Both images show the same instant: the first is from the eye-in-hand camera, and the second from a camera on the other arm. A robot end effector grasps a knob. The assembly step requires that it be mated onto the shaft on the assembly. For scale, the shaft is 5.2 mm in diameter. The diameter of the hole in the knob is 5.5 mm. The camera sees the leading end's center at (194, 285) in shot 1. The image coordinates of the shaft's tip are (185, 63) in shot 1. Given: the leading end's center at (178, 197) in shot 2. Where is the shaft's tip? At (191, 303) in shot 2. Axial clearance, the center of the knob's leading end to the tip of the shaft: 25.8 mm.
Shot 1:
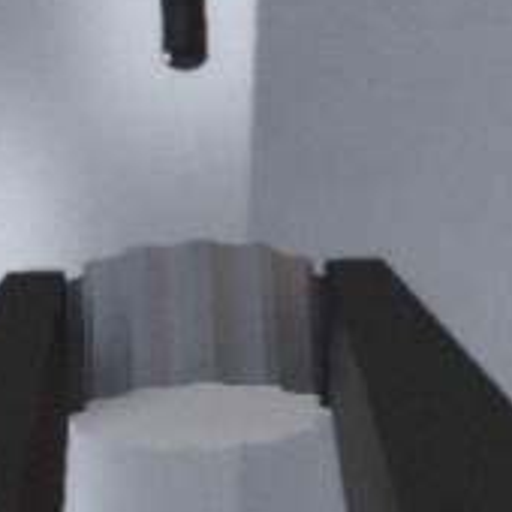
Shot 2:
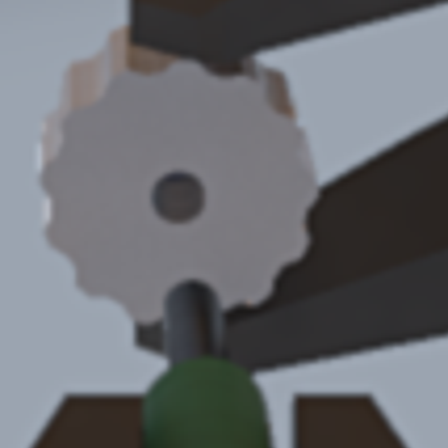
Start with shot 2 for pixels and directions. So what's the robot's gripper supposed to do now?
It's lined up and straight, so guide it straight on.

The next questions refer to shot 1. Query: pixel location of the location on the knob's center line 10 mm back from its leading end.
(198, 376)

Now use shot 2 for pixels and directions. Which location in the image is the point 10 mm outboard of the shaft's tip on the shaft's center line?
(186, 260)

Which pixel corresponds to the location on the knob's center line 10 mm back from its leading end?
(175, 162)

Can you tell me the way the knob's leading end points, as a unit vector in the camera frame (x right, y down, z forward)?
[0.05, 0.48, -0.88]

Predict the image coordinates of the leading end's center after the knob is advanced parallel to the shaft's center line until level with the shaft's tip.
(189, 304)

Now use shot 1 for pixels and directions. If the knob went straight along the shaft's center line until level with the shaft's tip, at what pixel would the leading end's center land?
(185, 64)
